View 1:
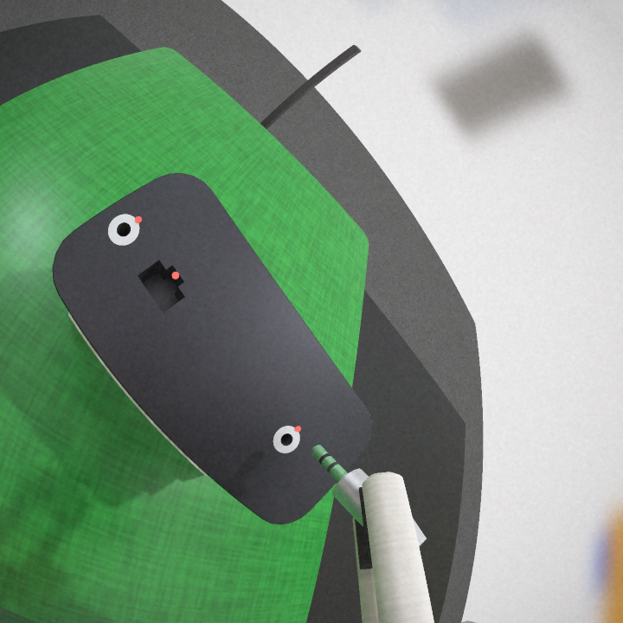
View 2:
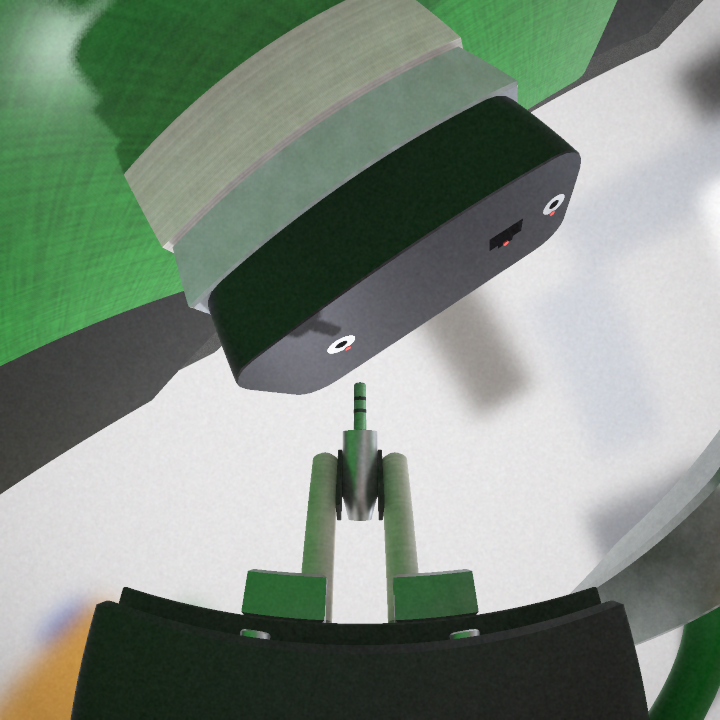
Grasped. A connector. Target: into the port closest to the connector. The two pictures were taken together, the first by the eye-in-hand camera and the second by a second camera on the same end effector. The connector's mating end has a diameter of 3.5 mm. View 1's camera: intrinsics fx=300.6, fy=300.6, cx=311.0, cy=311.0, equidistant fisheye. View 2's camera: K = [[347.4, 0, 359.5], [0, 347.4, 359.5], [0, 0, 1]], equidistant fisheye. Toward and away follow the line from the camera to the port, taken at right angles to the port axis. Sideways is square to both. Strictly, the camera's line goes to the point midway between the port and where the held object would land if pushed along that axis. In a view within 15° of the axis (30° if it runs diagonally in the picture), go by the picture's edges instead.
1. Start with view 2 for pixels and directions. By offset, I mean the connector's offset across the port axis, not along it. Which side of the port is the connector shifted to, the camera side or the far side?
The far side, 3 mm.
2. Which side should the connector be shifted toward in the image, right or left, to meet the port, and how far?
Right, 1 mm
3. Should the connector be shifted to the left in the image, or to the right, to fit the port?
It should be shifted to the right.
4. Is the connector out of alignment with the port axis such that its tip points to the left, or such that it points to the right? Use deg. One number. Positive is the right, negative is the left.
28
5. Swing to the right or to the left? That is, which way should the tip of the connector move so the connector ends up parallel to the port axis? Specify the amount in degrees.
Left, 28°
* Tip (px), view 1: [315, 448]
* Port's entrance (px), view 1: [286, 439]
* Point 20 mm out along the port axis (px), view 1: [320, 461]
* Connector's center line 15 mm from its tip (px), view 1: [350, 485]
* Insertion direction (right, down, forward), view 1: [-0.49, 0.08, 0.87]
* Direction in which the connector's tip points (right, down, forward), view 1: [-0.57, -0.37, 0.73]
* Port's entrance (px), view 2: [341, 344]
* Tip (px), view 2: [359, 383]
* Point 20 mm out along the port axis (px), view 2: [374, 404]
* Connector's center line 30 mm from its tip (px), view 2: [359, 489]
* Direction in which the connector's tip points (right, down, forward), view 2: [0.00, -0.95, 0.32]
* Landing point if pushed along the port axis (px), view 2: [340, 348]
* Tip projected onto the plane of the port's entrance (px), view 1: [295, 436]
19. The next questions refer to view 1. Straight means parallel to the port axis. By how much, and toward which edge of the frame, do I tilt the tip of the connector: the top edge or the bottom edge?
15° toward the bottom edge
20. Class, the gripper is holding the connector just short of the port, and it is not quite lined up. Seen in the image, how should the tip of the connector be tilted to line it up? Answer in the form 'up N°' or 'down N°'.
down 15°
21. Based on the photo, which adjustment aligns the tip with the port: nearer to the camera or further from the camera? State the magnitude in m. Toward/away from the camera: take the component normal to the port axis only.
Nearer, 0.002 m
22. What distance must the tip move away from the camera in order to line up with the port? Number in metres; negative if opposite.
-0.002
